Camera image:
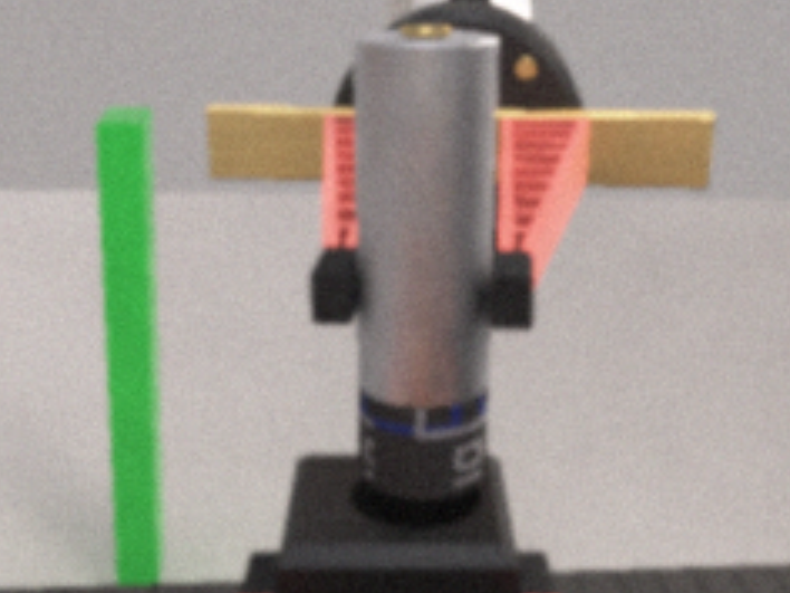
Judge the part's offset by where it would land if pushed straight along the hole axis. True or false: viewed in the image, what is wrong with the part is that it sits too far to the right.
True
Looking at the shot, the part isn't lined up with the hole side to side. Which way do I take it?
Left
